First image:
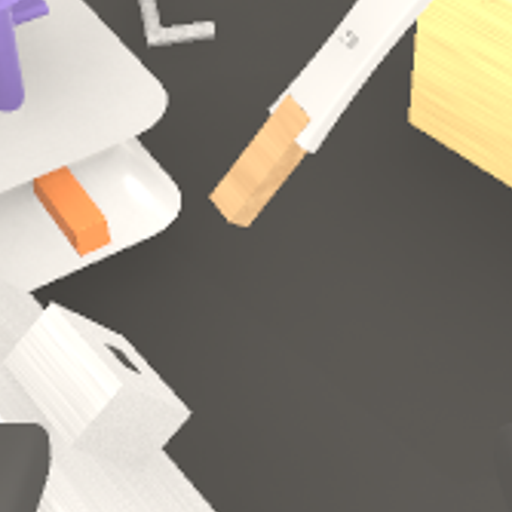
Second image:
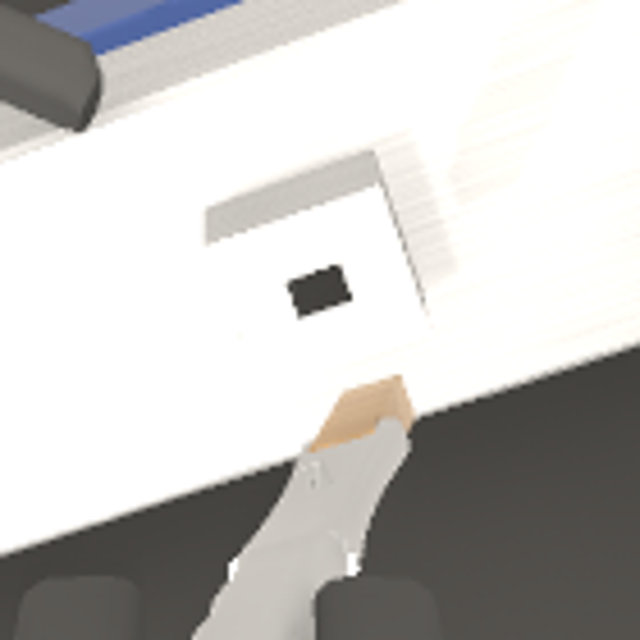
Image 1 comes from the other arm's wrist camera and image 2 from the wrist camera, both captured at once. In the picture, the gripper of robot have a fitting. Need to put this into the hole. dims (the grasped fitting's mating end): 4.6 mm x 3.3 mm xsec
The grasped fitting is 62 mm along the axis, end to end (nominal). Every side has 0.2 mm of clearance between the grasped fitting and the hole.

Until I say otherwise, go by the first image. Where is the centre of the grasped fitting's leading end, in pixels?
[228, 212]
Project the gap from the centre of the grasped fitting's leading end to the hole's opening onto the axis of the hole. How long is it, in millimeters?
21 mm
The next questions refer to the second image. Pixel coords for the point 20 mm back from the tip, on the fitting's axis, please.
[337, 484]
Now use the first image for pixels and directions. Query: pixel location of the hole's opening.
[123, 358]
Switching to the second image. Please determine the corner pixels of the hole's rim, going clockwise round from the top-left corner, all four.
[284, 281], [339, 262], [353, 300], [299, 319]
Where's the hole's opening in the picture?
[319, 291]
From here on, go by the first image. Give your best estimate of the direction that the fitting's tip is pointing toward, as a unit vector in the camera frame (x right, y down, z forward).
[-0.60, 0.69, 0.40]
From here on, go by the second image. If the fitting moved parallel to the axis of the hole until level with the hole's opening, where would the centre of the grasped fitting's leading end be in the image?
[362, 294]
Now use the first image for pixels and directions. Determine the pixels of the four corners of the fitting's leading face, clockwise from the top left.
[209, 197], [227, 202], [246, 227], [229, 222]
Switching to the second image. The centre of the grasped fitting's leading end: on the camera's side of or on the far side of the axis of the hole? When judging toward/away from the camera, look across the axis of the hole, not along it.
far side
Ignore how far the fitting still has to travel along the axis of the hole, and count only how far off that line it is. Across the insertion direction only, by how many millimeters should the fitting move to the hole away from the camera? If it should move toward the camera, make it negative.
-1 mm
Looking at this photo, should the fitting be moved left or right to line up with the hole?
It should be moved left.
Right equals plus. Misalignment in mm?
4 mm
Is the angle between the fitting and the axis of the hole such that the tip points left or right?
right
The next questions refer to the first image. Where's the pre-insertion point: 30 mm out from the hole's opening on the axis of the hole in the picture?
[289, 161]
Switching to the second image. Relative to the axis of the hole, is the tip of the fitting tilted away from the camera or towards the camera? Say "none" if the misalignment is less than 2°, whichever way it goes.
away
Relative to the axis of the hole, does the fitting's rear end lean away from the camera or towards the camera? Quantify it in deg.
12° towards
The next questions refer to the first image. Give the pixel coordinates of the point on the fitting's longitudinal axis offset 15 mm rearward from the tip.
[306, 111]
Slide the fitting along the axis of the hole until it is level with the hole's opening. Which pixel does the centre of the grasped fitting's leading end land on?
[116, 345]
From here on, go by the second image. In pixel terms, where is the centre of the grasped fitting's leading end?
[379, 402]
